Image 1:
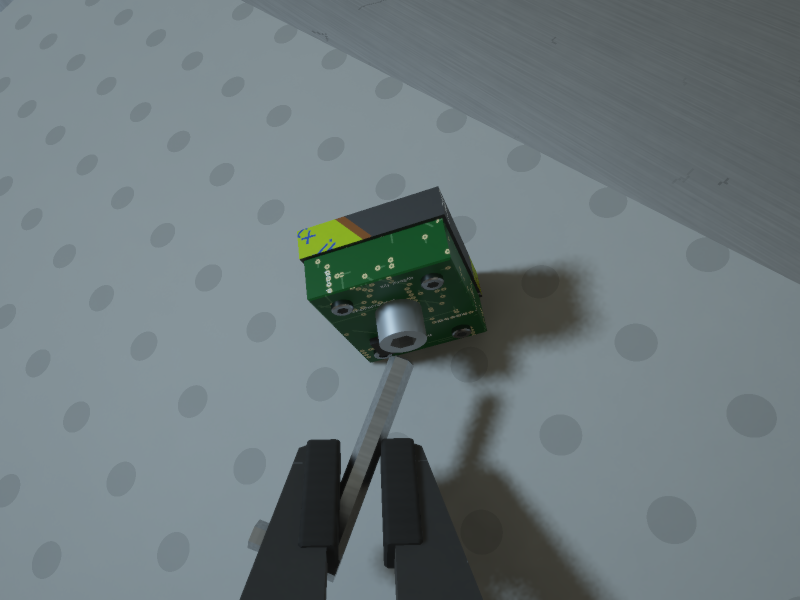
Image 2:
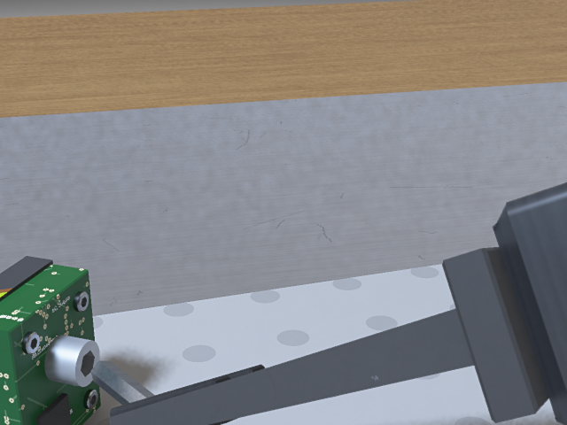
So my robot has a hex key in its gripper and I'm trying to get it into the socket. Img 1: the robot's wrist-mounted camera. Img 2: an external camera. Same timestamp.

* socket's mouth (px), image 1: [403, 342]
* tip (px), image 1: [402, 359]
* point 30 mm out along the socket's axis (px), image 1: [426, 481]
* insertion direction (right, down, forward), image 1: [-0.14, -0.86, 0.49]
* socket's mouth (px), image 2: [87, 363]
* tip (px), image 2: [100, 370]
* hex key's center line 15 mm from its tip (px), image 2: [137, 399]
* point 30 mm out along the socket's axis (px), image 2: [212, 388]
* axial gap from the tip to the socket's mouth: 3.8 mm
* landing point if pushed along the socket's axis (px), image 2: [85, 367]
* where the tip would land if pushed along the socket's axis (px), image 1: [399, 343]
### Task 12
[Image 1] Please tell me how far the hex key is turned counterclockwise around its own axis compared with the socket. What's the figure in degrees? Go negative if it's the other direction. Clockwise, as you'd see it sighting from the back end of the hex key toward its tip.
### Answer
-21
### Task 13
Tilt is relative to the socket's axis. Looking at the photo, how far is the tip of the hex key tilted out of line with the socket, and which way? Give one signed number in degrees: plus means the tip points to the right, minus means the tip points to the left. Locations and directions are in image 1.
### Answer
29°
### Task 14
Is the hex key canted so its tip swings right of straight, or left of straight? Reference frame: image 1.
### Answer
Right
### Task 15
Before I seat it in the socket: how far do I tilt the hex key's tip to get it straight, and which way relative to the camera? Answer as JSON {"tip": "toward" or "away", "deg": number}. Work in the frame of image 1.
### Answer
{"tip": "away", "deg": 8}
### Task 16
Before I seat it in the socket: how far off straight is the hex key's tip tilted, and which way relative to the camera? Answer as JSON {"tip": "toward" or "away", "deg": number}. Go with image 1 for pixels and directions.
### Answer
{"tip": "toward", "deg": 8}
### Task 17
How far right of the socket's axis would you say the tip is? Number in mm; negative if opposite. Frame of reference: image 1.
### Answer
-0.8
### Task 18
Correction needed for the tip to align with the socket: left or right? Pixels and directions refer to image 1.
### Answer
right
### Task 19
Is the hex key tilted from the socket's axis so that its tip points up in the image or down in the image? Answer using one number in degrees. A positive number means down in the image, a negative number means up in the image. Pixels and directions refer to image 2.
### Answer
-17
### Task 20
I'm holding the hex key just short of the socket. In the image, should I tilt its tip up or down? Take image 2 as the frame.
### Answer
Down
